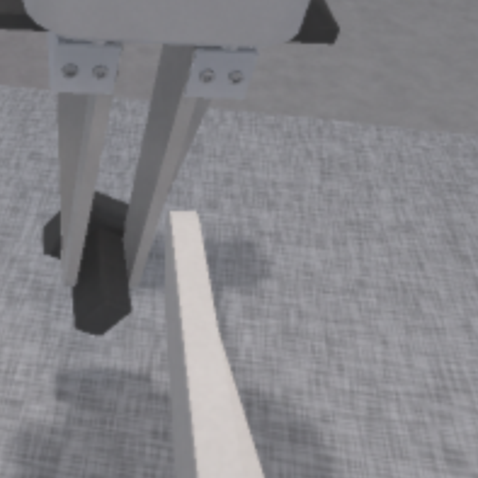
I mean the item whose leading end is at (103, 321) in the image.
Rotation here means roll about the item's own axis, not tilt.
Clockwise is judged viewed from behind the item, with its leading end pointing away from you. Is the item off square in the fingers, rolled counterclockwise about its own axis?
Yes
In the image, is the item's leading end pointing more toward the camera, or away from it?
Toward
